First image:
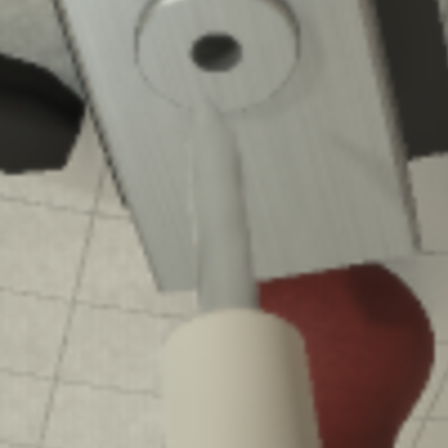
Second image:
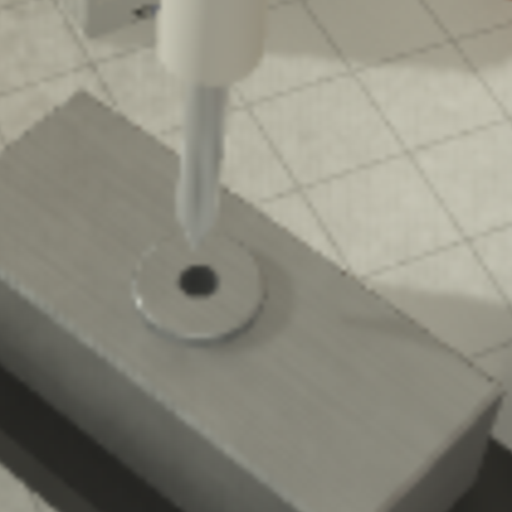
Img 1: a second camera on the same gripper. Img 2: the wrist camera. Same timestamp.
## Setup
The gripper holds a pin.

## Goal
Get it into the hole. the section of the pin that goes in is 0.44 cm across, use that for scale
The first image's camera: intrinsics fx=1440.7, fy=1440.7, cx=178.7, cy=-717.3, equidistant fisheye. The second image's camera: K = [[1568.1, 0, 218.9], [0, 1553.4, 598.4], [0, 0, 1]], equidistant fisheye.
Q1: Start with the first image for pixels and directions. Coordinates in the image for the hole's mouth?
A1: [216, 53]
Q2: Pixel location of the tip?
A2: [208, 99]
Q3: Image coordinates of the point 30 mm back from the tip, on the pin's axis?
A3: [231, 338]
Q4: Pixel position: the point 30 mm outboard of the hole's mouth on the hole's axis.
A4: [214, 273]
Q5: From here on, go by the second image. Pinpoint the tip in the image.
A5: [194, 249]
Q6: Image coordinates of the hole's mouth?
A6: [199, 281]
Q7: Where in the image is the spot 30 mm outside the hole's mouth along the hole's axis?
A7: [198, 113]
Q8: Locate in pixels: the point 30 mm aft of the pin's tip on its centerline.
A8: [209, 61]
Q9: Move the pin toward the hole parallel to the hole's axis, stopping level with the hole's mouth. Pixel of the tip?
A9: [195, 285]
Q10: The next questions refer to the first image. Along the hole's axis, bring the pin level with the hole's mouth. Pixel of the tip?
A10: [209, 54]
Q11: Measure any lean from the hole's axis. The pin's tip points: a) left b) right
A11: a
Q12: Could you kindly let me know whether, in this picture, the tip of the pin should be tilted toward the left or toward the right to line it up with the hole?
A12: The tip should be tilted toward the right.
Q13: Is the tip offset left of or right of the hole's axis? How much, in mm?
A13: left, 0.7 mm
